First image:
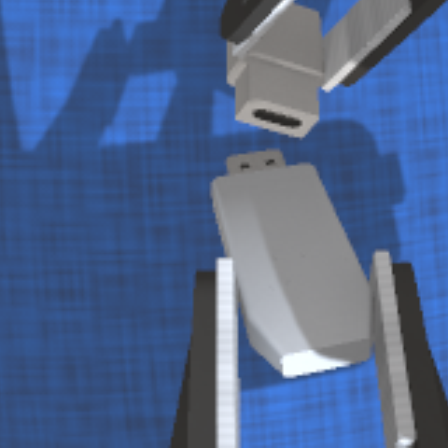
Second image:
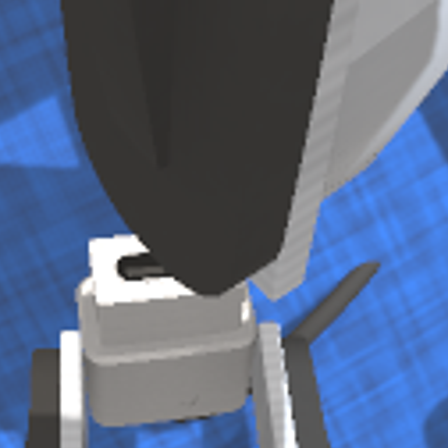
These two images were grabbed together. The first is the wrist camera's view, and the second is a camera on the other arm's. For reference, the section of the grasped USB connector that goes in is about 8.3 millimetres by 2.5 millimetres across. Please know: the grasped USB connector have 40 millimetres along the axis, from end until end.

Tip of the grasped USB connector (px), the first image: x=253, y=158
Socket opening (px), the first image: x=277, y=118
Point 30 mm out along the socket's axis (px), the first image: x=284, y=283
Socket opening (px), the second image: x=166, y=263
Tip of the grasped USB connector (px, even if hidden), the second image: x=255, y=208
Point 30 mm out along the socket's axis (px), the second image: x=171, y=14
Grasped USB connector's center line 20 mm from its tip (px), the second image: x=298, y=131
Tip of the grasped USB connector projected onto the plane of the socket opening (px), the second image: x=245, y=287
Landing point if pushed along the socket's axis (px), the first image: x=252, y=97
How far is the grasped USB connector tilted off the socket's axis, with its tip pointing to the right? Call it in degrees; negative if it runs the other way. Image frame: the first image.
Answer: -11
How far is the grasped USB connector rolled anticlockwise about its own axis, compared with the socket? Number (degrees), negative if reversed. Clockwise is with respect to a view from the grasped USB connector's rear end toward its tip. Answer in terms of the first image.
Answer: +27
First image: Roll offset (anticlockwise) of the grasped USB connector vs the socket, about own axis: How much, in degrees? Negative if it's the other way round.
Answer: +27
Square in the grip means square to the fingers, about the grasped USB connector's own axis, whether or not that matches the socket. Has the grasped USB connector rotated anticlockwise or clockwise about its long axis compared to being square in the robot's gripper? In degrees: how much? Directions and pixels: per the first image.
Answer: 2 degrees anticlockwise
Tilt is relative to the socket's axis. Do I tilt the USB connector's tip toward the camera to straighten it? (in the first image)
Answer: Yes.
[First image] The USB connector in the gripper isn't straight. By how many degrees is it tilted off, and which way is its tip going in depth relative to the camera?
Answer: 19°, tip away from the camera
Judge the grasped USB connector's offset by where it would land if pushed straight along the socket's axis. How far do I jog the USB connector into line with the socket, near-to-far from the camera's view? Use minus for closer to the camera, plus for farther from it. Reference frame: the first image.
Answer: +5.6 mm
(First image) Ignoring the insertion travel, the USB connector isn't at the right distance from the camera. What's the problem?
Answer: It's too close to the camera.
